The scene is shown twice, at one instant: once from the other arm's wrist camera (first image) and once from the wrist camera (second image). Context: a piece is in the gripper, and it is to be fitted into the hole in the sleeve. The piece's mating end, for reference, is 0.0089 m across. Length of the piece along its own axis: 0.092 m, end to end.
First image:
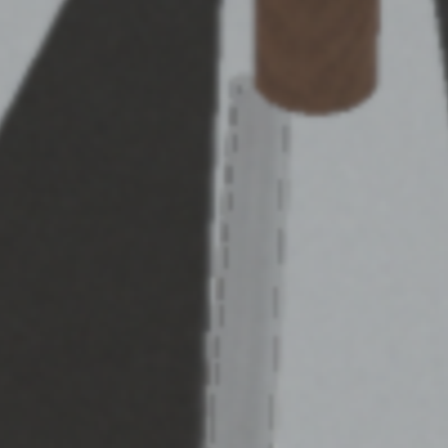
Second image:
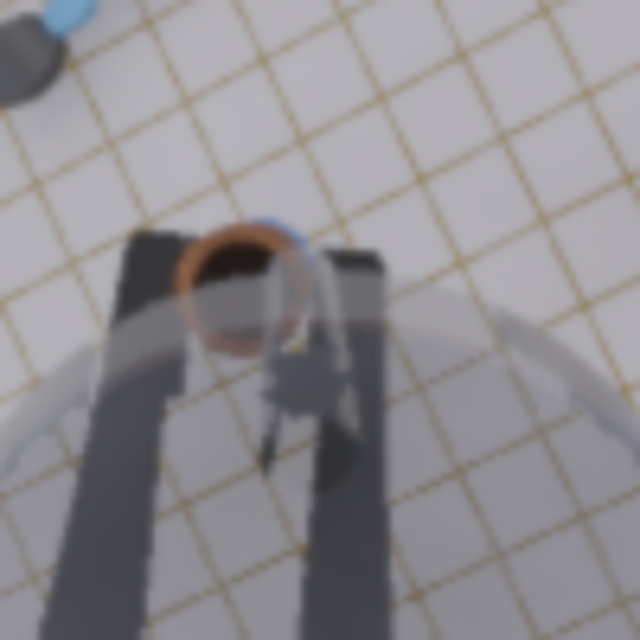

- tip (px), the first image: (262, 82)
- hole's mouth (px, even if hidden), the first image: (315, 81)
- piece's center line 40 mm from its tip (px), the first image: (241, 423)
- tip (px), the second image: (301, 278)
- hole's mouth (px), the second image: (242, 290)
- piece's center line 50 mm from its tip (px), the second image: (311, 467)
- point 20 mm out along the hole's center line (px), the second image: (234, 298)
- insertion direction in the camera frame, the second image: [0.03, -0.08, 1.00]
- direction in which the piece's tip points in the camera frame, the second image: [0.00, -0.37, 0.93]
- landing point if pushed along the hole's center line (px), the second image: (301, 277)
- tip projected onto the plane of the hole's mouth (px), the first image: (262, 72)

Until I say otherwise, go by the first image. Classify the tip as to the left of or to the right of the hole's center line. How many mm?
left, 6.1 mm

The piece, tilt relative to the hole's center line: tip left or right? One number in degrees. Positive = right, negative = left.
3

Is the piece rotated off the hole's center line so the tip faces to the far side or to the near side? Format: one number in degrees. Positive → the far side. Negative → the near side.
17

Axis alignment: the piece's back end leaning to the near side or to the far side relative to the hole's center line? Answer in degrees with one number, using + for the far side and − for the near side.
-17

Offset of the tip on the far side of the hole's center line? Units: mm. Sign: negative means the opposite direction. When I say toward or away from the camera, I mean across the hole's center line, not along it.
1.9
